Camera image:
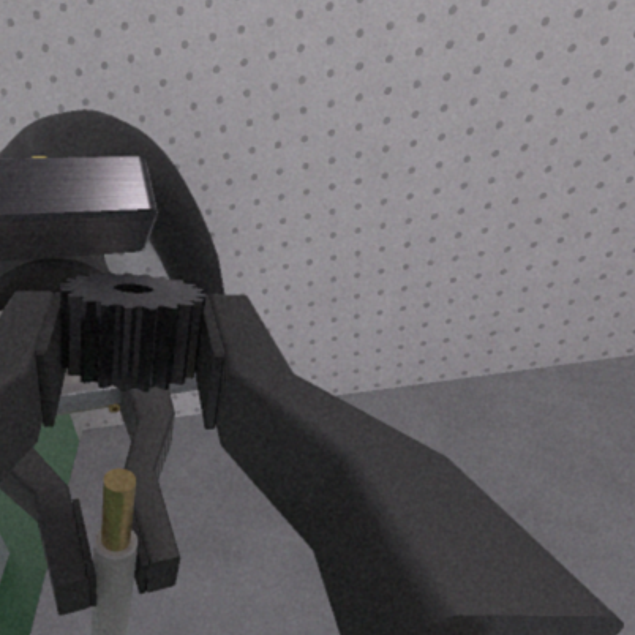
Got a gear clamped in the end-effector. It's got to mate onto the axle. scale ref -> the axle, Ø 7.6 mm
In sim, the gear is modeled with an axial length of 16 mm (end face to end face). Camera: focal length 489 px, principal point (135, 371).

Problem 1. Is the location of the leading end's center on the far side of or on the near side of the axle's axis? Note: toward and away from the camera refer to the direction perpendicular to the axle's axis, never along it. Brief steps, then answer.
Leading end at (128, 362), axle at (119, 479)
Gap along the axis ≈ 29.8 mm
Pushed straight on, it lands at (121, 470)
Its miss has a component of 10.0 px to the far side
Scale that way ≈ 3.03 px/mm
Offset = 10.0 / 3.03 = 3.3 mm
So: Far side
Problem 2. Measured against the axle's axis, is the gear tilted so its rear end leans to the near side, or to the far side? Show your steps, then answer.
Leading end at (128, 362)
10 mm back along its center line: (131, 315)
If it were straight, that would be at (131, 318)
The difference has a component of 3.4 px to the far side
At about 2.22 px/mm, that's 3.4 / 2.22 = 1.5 mm
Its rear end leans asin(1.5 / 10) = 9° that way, so its leading end points to the near side
So: Far side
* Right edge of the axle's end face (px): (136, 481)
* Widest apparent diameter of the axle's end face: 33 px
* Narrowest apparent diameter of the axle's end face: 23 px
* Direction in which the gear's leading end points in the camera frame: [-0.06, 0.92, 0.39]
